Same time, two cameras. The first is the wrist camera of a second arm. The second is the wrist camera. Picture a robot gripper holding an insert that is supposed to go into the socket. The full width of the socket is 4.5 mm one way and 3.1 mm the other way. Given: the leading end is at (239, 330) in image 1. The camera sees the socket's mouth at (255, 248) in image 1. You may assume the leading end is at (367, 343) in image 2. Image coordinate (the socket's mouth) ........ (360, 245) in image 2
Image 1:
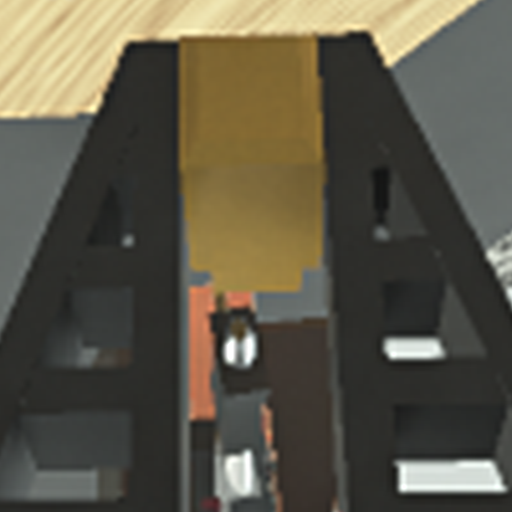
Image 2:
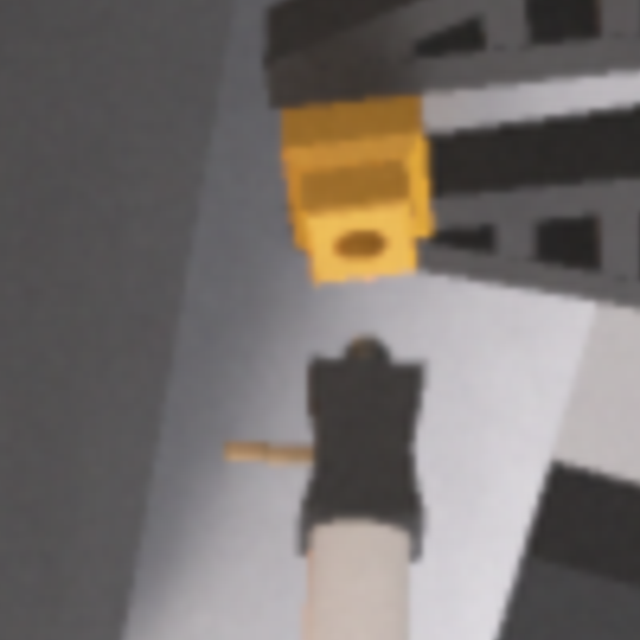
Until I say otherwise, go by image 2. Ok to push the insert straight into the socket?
Not yet. Swing the insert's back end 3° to the right, pivoting on its leading end. Roll it 10° anticlockwise, as seen from its back end. Shift the insert 1.8 mm away from the viewer. Then push it straight in.

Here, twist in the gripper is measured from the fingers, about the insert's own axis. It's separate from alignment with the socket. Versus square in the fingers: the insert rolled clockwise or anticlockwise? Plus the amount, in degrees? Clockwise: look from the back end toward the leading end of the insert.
Hard to tell from this view: somewhere between 32° clockwise and 2° clockwise. I'd look again from closer, or from another side.
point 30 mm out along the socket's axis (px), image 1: (260, 394)
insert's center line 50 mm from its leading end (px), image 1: (236, 500)
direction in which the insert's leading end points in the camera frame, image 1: [-0.04, -0.54, -0.84]
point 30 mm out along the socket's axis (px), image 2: (369, 501)
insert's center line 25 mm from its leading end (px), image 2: (359, 571)
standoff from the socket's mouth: 14.5 mm
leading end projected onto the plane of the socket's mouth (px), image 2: (363, 227)
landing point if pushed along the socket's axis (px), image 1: (234, 253)

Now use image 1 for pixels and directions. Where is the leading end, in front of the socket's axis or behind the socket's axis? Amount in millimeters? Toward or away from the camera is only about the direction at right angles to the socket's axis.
in front, 0.4 mm

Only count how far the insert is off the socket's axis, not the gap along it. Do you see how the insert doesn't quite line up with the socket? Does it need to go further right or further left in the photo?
It needs to go further right.

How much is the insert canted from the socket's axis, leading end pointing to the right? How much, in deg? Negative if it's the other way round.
2

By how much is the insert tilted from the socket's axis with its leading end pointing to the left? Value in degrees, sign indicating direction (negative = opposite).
-2
